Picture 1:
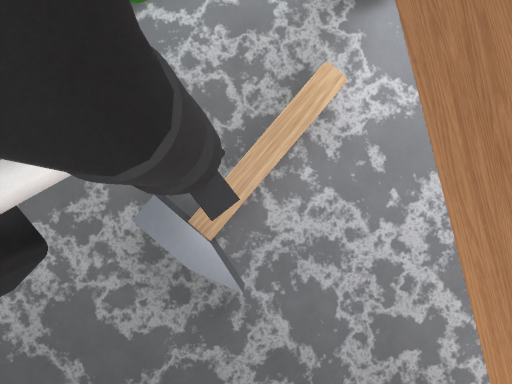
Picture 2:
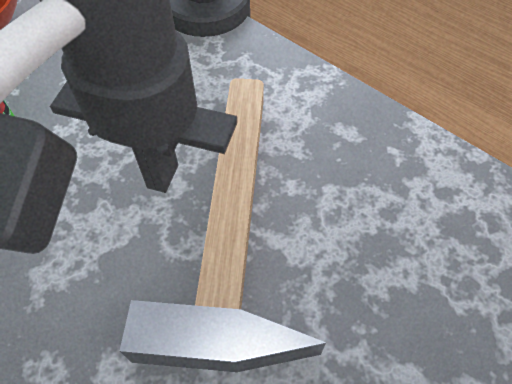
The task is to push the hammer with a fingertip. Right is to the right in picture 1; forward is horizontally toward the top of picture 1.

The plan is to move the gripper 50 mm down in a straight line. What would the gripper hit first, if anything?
Nothing
